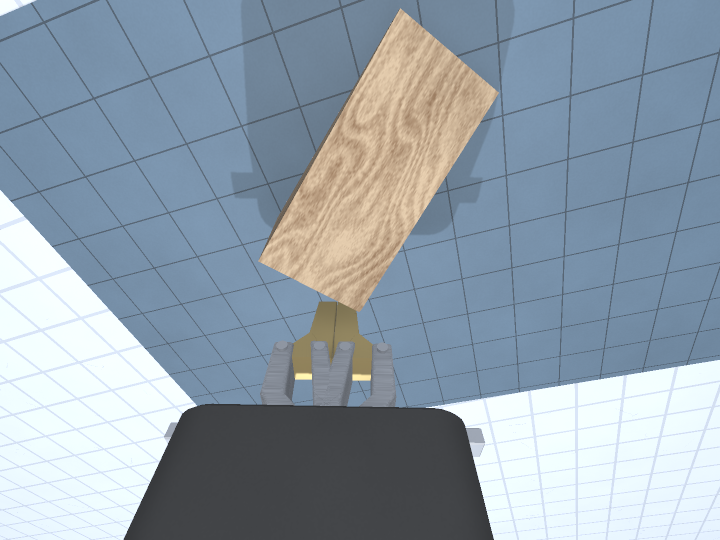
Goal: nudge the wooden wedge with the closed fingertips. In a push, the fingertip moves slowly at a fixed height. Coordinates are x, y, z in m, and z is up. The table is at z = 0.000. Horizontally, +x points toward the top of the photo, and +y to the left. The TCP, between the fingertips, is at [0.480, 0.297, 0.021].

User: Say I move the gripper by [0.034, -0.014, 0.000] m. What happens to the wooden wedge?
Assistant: It slides, and turns counterclockwise by about 15° (seen from above).

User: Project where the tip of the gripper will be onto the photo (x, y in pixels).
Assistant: [367, 252]

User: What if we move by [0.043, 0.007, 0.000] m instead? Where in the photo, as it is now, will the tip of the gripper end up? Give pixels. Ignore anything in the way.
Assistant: [316, 235]

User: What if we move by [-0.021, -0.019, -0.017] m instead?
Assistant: [375, 320]
